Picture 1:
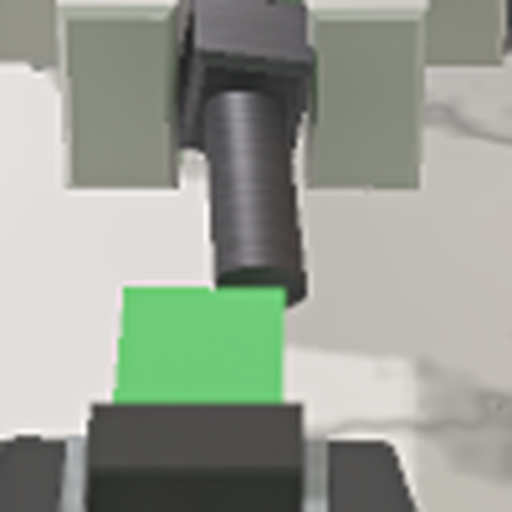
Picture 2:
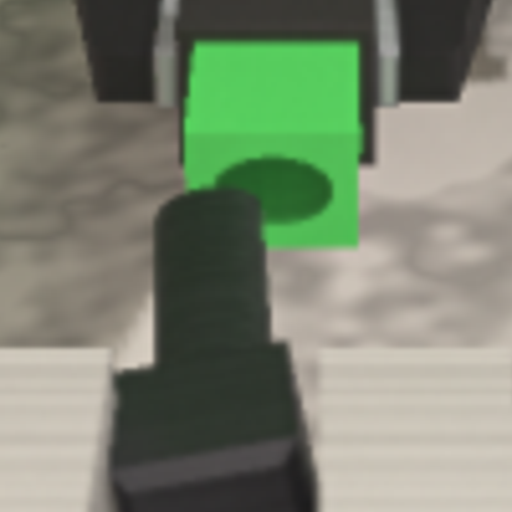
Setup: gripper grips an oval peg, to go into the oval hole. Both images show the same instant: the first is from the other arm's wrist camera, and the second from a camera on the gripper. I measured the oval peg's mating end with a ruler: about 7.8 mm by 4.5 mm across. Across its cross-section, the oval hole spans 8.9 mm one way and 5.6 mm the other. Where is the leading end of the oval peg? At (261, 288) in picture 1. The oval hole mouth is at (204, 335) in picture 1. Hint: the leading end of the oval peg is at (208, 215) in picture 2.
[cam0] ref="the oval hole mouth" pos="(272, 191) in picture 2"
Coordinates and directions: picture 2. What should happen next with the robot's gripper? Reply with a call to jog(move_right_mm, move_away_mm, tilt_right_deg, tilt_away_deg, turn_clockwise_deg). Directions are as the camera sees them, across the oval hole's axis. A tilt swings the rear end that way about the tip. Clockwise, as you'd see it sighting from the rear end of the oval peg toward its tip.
jog(4.5, 0.4, -4, 0, 10)
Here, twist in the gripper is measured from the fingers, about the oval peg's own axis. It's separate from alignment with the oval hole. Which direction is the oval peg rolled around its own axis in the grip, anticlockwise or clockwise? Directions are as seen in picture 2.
anticlockwise
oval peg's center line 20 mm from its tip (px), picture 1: (249, 156)
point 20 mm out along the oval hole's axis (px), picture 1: (211, 196)
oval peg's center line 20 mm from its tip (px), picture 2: (214, 360)
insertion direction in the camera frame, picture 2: [0.00, -0.56, 0.83]
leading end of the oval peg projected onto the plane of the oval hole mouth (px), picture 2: (211, 181)
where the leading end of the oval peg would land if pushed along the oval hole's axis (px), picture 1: (260, 327)
